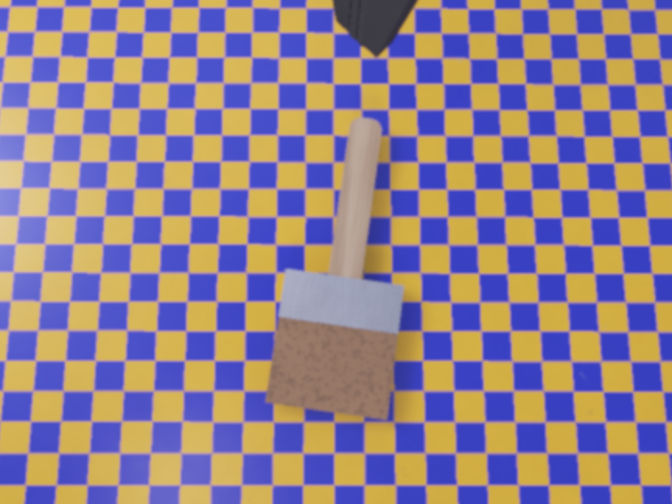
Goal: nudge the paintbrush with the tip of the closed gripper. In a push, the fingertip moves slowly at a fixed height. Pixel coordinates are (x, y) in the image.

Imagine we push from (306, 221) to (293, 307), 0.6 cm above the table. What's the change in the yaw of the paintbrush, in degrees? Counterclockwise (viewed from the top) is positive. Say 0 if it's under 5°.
14
